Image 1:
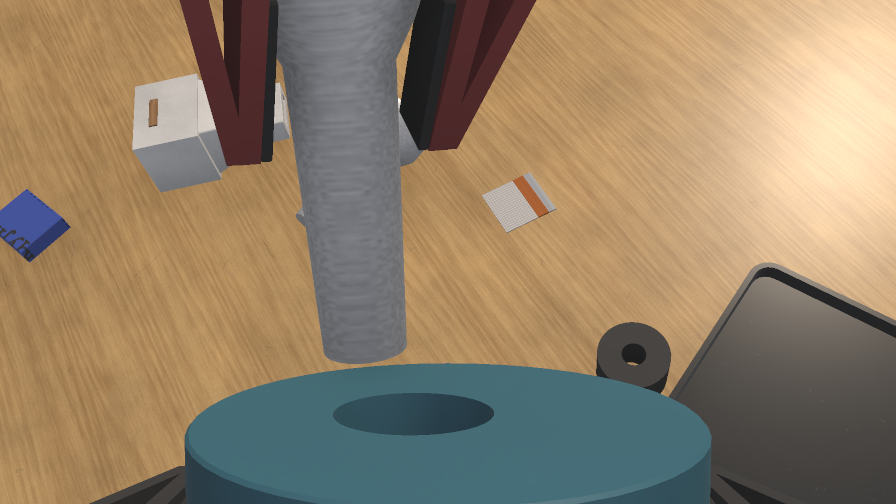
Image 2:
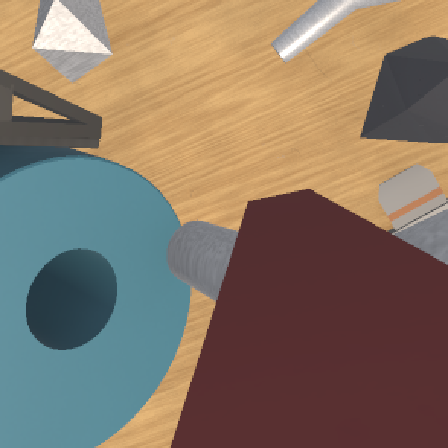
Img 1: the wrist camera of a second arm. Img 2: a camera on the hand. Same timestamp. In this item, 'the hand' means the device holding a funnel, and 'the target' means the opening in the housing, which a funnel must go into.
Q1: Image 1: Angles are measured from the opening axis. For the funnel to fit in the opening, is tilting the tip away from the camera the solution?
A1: No
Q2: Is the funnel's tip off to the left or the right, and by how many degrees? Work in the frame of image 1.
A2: The right, 4°
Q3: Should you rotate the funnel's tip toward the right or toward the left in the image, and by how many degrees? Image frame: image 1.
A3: Toward the left, 4°
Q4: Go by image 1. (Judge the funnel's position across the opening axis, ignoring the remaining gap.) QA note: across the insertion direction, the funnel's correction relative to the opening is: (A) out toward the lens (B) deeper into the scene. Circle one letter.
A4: A
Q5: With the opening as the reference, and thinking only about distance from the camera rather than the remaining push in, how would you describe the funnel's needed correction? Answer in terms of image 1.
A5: Closer to the camera
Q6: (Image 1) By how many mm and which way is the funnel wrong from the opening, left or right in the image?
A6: 5.7 mm left
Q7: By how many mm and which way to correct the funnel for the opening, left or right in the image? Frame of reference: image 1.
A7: 5.7 mm right
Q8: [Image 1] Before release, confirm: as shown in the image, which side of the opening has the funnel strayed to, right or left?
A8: Left
